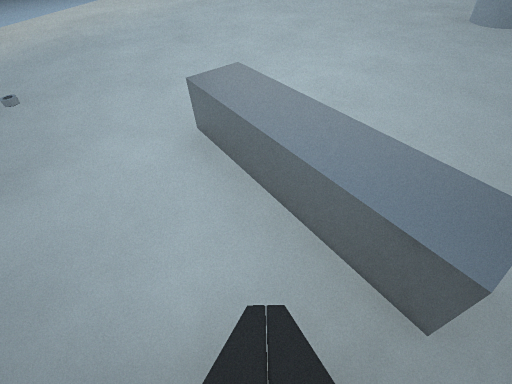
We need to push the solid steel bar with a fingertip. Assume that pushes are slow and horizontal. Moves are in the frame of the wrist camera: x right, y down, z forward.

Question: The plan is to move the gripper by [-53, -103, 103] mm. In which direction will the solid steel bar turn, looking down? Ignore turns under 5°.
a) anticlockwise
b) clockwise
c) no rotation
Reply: c

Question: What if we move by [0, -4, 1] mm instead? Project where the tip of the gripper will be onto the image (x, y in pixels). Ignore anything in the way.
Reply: [266, 315]
